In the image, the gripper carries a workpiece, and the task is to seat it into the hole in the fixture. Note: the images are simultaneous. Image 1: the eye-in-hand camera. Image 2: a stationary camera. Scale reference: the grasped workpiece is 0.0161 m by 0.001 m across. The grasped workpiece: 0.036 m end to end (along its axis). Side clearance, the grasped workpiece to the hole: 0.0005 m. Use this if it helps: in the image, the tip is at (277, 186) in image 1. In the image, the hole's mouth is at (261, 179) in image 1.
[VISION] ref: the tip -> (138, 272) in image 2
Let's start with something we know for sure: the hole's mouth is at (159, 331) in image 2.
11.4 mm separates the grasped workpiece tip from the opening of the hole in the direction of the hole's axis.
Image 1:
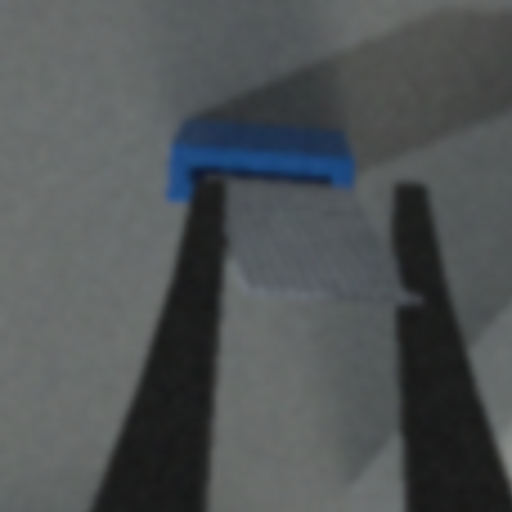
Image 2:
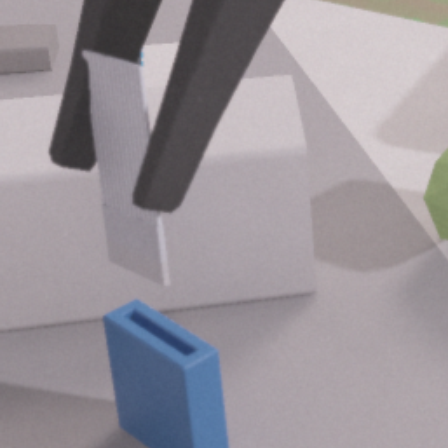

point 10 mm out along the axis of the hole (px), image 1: (261, 193)
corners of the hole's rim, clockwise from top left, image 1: (190, 165), (333, 176), (332, 193), (189, 182)
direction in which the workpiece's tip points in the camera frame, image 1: [-0.17, -0.19, 0.97]
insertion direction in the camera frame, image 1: [-0.03, -0.08, 1.00]
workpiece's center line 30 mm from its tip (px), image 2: (116, 93)
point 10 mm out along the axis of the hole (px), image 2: (152, 280)
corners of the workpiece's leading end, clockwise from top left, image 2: (109, 261), (114, 259), (170, 284), (164, 286)
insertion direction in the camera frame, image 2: [-0.02, 0.89, 0.46]
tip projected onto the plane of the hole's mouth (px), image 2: (146, 330)
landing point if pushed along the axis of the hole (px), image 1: (276, 170)
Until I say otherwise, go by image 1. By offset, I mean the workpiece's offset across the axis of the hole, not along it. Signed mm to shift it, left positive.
1.8 mm
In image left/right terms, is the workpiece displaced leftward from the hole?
No
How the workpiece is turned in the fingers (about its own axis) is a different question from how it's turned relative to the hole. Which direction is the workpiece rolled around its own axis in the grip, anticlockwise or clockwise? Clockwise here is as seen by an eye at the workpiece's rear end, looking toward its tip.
clockwise
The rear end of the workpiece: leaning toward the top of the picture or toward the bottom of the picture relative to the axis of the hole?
down
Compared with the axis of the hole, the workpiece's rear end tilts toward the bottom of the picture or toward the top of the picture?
down
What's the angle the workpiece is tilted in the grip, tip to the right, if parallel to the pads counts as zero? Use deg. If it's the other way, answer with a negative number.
-9.7
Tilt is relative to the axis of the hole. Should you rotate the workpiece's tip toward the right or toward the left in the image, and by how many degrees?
Toward the right, 7.9°
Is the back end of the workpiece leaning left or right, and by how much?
Right, 7.9°
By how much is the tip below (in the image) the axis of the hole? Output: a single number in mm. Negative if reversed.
-1.1
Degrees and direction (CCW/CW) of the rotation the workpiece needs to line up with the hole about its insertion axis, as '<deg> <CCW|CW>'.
2.1 CCW
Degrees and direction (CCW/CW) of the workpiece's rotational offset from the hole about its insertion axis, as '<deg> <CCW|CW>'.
2.1 CW
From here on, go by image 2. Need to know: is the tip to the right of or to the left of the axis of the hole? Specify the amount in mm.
left, 1.9 mm
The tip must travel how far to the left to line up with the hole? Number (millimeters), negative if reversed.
-1.9
